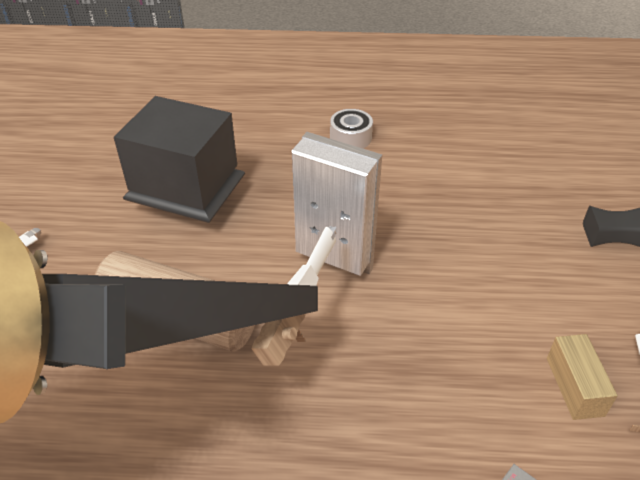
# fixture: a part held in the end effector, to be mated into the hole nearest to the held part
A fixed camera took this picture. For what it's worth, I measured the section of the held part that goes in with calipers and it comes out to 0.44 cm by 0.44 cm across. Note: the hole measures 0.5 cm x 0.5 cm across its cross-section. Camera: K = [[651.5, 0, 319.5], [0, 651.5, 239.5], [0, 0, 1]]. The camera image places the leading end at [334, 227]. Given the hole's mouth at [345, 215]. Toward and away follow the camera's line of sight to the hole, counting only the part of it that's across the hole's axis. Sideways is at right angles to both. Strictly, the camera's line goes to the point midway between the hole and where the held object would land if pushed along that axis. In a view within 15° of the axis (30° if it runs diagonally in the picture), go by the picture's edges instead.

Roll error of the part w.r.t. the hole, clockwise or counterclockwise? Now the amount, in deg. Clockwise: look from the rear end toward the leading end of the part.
Hard to tell from this view: somewhere between 12 deg counterclockwise and 51 deg counterclockwise. A closer look or another angle would help.
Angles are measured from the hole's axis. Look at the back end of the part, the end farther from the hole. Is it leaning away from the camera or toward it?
Toward it
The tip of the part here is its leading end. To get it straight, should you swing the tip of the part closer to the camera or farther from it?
closer
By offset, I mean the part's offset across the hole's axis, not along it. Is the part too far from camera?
No
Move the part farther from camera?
Yes
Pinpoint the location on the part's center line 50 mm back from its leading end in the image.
[294, 302]
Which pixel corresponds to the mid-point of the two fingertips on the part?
[298, 297]
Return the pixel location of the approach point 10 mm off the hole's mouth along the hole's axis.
[336, 228]
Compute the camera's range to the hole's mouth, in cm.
32.8 cm
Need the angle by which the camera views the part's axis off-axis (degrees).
47 deg
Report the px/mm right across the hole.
2.0
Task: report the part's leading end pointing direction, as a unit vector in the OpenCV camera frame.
[0.36, -0.66, 0.67]
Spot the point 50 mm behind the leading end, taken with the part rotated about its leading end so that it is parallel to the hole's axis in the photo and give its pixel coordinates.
[283, 298]
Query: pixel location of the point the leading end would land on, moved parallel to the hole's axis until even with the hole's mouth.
[347, 209]
